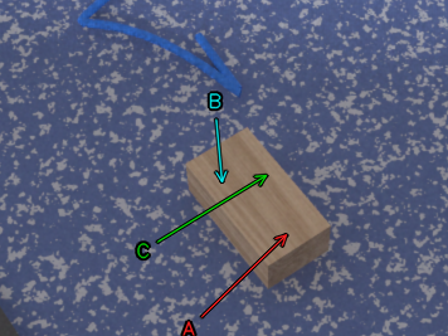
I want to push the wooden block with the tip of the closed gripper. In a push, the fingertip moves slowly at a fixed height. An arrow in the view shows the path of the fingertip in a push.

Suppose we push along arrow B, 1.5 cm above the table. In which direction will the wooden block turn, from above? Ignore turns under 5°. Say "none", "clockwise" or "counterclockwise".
counterclockwise
